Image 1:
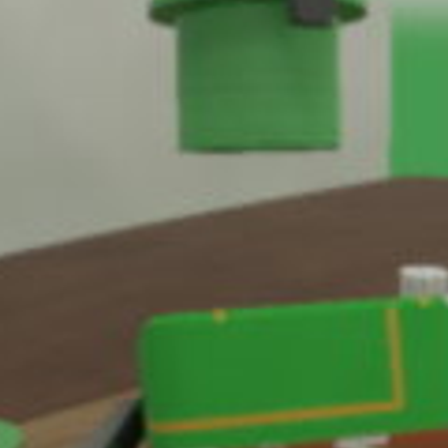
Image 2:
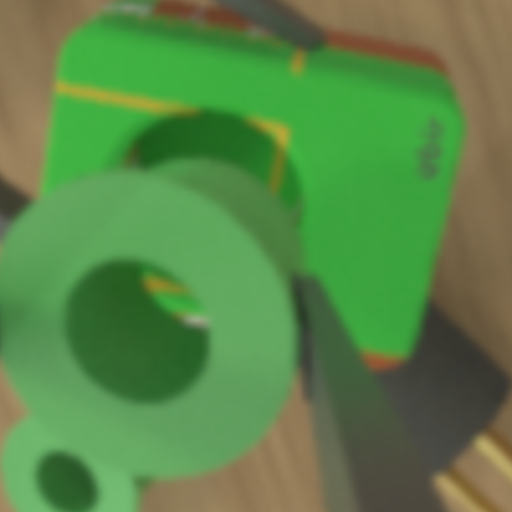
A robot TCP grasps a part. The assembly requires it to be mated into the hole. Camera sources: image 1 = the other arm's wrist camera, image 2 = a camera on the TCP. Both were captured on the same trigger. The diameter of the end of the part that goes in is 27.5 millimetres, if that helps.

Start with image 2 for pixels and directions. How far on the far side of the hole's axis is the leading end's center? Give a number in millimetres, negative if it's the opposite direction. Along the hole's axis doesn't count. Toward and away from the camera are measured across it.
-3

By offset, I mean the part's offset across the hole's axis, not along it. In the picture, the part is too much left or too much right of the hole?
Too much right

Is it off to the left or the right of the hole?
right

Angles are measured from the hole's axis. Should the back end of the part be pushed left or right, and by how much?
Right, 11°

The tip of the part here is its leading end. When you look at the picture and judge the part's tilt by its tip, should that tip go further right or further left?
The tip should go further left.
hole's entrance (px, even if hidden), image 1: (288, 315)
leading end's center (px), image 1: (259, 149)
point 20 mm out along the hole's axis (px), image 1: (278, 193)
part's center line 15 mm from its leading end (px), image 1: (258, 60)
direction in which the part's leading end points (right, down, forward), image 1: [0.01, 0.98, 0.18]
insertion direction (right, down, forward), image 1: [0.08, 1.00, 0.00]
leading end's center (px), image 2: (203, 260)
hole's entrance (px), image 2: (205, 206)
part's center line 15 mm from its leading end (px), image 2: (164, 302)
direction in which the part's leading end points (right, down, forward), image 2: [0.30, -0.31, 0.90]
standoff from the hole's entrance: 28 mm
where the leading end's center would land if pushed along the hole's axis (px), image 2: (224, 196)
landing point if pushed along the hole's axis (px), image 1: (272, 317)

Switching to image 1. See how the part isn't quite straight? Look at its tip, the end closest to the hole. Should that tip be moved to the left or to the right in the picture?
Right

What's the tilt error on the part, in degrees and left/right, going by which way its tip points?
4° left

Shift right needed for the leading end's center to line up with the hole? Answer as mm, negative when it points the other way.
3

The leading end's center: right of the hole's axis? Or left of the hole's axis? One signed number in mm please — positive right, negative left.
-3
